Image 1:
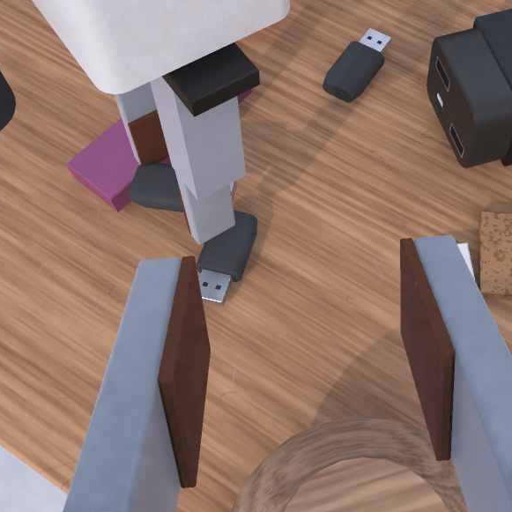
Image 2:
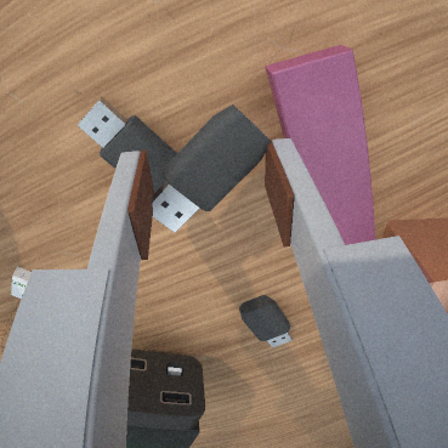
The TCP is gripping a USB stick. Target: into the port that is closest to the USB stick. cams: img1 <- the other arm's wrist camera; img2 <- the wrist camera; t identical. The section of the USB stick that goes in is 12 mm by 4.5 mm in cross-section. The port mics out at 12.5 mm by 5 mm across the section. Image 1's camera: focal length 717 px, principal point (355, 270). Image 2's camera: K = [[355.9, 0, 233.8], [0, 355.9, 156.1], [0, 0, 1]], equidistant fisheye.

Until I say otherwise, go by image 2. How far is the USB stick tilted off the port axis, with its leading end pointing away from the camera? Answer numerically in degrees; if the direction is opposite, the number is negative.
-9

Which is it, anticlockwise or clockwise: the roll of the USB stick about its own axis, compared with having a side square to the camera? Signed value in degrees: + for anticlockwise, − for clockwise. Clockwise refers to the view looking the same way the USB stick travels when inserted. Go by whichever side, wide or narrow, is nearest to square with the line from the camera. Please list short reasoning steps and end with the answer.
Across its leading end, its midline runs from (144, 207) to (174, 229)
Square to the camera, that would run from (145, 204) to (174, 232)
So it's rolled about 20° anticlockwise
Answer: 20

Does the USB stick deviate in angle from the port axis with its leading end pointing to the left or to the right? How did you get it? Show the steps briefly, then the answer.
Leading end at (159, 218)
30 mm back along its center line: (228, 147)
If it were straight, that would be at (180, 127)
The difference has a component of 53.0 px to the right
At about 3.68 px/mm, that's 53.0 / 3.68 = 14.4 mm
Its tail end leans asin(14.4 / 30) = 29° that way, so its leading end points to the left
Answer: Left
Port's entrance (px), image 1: (456, 140)
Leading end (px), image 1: (232, 195)
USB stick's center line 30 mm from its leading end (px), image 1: (159, 186)
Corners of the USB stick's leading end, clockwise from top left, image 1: (235, 178), (238, 184), (229, 211), (226, 205)
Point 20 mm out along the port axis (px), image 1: (410, 152)
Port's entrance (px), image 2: (131, 363)
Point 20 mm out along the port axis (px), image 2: (135, 341)
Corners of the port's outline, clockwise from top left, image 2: (119, 357), (145, 361), (144, 369), (118, 365)
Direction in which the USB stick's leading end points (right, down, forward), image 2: [-0.69, 0.71, 0.14]
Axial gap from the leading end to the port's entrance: 92.3 mm
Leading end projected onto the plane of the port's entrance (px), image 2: (130, 370)
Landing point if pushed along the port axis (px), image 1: (458, 134)

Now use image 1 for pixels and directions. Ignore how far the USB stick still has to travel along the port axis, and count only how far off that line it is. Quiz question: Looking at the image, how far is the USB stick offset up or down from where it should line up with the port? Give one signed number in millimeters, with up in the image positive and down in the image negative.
+2.0 mm

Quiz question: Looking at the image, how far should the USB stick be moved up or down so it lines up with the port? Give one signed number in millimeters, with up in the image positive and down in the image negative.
-2.0 mm

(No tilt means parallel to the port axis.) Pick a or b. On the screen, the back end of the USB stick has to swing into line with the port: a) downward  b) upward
a
